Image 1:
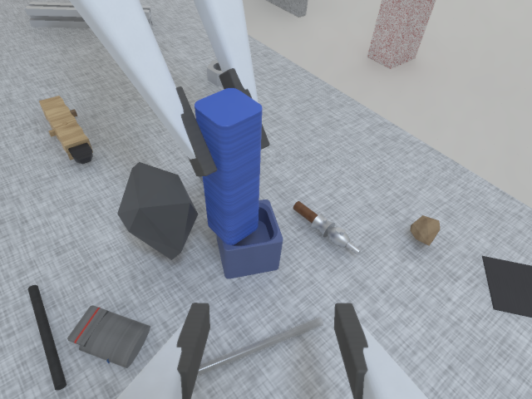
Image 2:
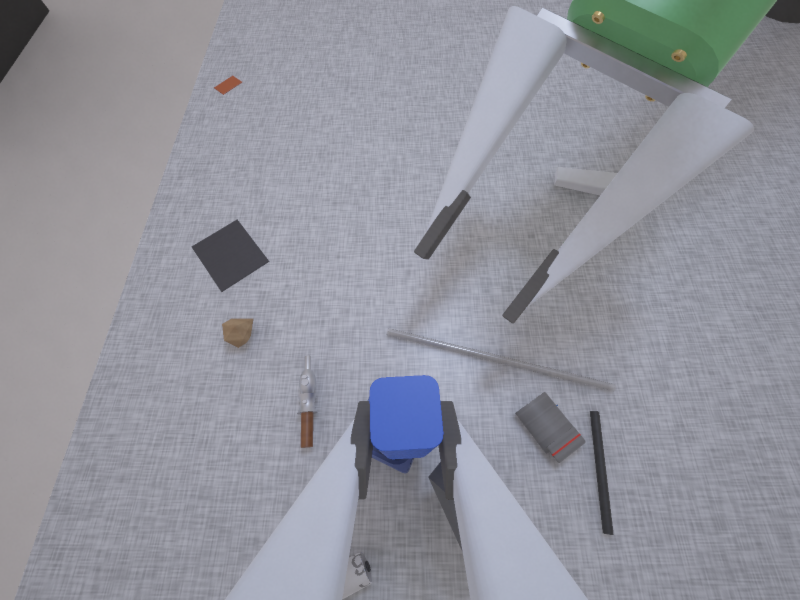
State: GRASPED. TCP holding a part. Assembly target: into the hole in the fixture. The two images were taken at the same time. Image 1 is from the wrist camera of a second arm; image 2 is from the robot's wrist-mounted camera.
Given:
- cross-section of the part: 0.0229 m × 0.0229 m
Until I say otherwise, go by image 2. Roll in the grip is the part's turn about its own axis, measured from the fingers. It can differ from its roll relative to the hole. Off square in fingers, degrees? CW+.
-3°

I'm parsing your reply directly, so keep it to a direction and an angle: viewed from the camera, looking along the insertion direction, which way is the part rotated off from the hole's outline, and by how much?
counterclockwise 27°

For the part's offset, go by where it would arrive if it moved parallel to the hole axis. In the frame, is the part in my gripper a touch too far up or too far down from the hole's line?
down

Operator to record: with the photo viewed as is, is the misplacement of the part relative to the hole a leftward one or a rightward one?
Rightward

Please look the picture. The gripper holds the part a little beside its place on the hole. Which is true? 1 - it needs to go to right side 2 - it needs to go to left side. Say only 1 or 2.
2
